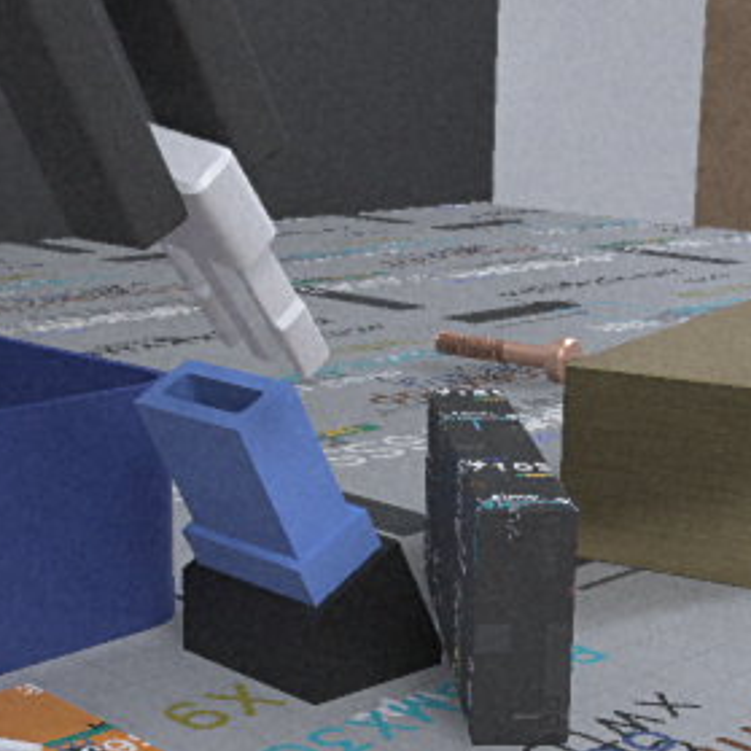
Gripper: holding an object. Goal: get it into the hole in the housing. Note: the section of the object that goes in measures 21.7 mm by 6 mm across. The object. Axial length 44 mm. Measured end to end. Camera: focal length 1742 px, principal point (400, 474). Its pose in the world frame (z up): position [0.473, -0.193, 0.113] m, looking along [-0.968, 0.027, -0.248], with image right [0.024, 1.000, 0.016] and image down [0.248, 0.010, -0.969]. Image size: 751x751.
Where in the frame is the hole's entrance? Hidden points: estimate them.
(211, 392)
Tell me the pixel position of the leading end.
(276, 348)
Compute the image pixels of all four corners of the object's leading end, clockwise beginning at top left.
(246, 317), (331, 353), (307, 381), (223, 344)
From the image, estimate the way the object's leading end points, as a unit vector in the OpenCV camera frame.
[0.34, 0.58, 0.74]
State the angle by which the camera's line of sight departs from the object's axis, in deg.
48°
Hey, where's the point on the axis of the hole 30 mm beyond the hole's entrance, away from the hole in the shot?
(140, 241)
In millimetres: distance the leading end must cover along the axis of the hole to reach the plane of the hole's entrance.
10 mm
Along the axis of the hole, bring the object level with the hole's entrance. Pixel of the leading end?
(299, 402)
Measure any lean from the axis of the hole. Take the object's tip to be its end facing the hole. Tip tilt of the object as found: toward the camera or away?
As found, the tip is tilted 15° away from the camera.
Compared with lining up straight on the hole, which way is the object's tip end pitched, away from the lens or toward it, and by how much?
Away from the lens, 15°
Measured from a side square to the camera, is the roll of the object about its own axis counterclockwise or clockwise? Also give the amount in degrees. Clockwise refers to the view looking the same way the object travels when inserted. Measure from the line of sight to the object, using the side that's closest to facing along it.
Counterclockwise, 26°
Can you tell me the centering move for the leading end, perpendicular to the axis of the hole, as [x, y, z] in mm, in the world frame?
[-12.9, -15.3, -1.3]
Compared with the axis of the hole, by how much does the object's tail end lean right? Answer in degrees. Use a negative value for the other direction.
-6
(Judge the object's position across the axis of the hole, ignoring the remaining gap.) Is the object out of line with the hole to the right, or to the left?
right
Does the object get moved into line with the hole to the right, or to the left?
left
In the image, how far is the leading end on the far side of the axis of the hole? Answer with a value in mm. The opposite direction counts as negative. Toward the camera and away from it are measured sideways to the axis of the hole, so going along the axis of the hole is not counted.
-16
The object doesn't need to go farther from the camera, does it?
Yes, it does.
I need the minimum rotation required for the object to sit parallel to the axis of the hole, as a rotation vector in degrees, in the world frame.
[-4, -16, -5]
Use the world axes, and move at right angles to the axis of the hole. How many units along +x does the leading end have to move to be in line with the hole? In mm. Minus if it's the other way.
-13
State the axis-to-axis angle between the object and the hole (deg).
17°
